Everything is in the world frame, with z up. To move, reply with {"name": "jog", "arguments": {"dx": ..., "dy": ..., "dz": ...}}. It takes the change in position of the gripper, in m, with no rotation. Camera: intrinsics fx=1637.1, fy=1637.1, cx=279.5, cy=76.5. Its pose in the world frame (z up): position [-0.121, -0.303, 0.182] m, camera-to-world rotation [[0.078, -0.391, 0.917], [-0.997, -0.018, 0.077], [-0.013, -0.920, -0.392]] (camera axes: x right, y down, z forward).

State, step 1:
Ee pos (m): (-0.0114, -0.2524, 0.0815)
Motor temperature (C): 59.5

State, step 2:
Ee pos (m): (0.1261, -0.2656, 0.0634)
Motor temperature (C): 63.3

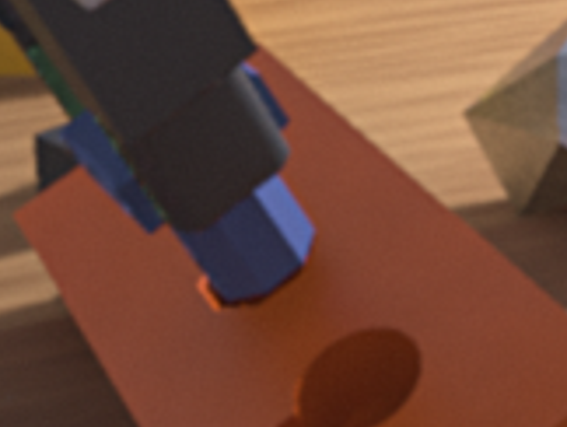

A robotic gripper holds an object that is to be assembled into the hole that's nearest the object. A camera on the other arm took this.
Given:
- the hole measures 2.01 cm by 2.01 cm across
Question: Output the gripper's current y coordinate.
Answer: -0.2656

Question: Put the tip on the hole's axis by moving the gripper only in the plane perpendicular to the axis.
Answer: {"name": "jog", "arguments": {"dx": 0.0042, "dy": 0.0033, "dz": -0.0005}}

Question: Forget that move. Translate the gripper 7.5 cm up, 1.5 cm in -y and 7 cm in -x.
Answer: {"name": "jog", "arguments": {"dx": -0.0700, "dy": -0.0150, "dz": 0.0750}}

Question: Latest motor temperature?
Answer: 63.3 C
